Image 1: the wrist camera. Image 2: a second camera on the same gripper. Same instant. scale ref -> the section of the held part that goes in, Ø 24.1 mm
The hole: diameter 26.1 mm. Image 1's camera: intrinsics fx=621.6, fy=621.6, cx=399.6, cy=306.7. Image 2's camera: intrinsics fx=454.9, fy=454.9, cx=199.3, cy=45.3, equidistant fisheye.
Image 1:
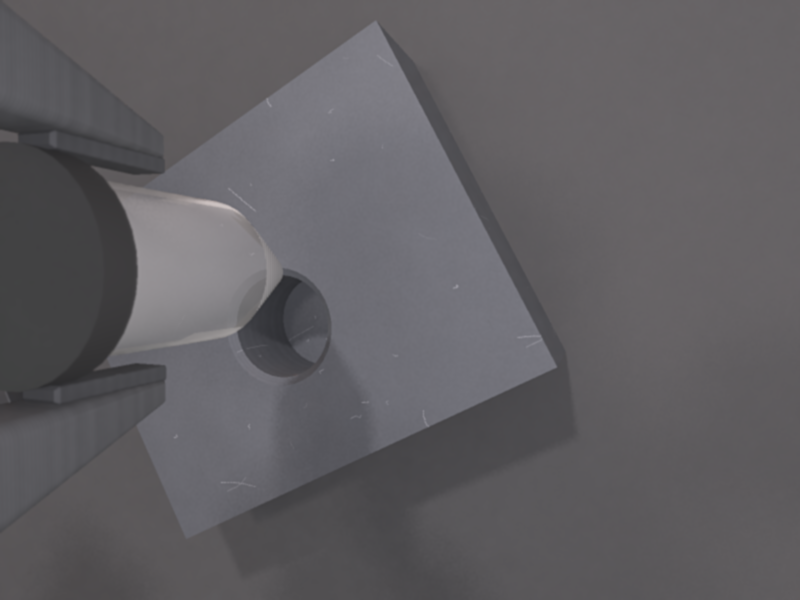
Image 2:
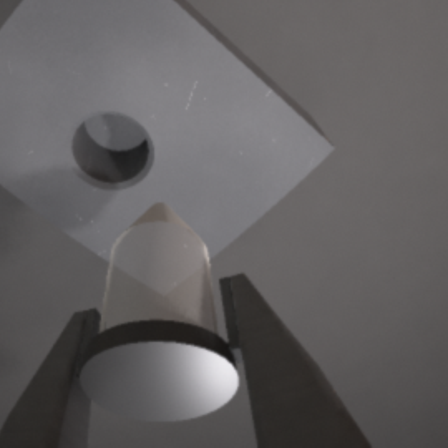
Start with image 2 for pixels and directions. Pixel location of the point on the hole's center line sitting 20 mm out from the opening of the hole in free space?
[101, 183]
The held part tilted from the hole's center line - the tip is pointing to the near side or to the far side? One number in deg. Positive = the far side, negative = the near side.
0
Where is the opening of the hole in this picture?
[109, 152]
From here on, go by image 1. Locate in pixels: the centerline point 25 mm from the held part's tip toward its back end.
[194, 270]
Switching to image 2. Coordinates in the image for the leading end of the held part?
[160, 210]
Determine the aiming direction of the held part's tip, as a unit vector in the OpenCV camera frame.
[-0.07, -0.24, 0.97]
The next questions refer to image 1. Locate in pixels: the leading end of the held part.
[270, 271]
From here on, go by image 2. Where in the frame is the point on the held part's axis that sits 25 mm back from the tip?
[159, 268]
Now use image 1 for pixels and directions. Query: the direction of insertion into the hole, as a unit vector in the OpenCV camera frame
[0.32, -0.05, 0.95]
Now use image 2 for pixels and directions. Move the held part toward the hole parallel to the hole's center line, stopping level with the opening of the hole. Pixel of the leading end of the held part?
[161, 170]
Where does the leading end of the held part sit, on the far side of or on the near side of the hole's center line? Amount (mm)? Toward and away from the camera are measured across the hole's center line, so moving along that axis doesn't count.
far side, 4.0 mm
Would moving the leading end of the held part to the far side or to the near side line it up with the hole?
near side
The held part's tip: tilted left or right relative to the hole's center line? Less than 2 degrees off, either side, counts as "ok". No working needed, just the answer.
ok
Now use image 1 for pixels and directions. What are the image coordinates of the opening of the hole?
[277, 326]
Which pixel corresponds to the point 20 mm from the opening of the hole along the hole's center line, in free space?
[231, 333]
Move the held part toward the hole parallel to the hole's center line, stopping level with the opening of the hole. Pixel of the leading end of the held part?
[320, 272]
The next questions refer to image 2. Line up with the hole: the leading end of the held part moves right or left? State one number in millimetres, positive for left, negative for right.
17.7
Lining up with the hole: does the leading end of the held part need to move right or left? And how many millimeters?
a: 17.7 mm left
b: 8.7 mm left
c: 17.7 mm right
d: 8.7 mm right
a
